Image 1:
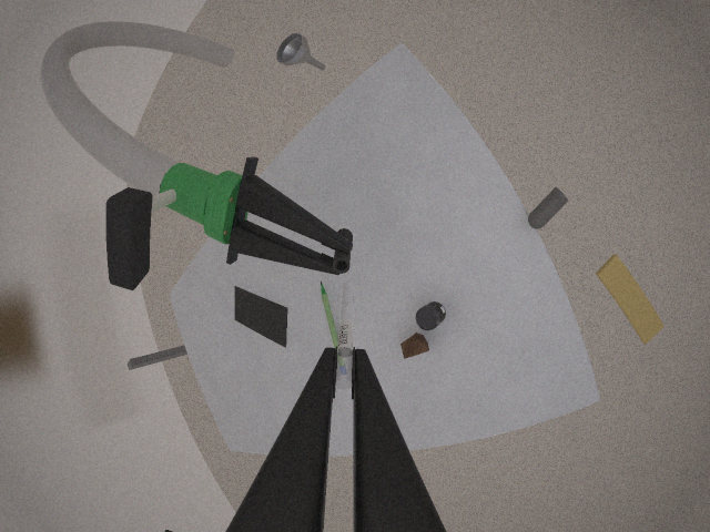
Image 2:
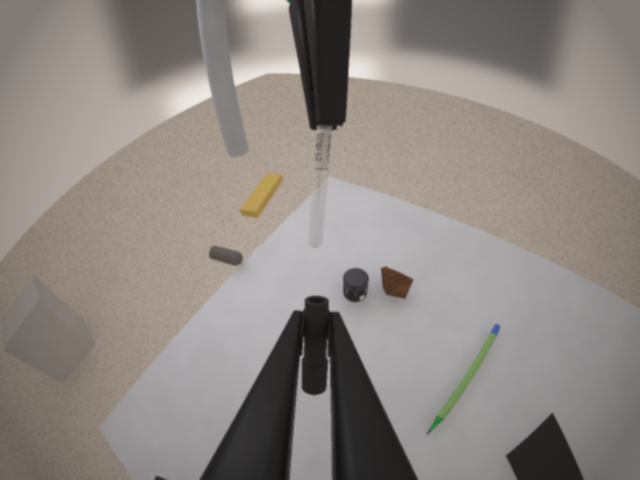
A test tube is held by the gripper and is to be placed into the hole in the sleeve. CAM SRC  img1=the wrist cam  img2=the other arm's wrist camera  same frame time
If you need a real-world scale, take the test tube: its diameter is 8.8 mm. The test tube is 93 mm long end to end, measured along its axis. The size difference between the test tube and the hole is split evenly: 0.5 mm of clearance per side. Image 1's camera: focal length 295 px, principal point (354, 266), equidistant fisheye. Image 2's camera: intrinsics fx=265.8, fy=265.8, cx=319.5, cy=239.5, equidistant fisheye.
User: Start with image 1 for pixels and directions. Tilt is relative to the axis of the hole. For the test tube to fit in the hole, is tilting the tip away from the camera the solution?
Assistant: Yes

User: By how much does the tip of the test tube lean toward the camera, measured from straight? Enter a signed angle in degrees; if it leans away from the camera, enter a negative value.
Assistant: 3°

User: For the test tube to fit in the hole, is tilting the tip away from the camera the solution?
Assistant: Yes

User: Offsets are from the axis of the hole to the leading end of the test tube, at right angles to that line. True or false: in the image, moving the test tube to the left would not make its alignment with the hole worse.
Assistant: True
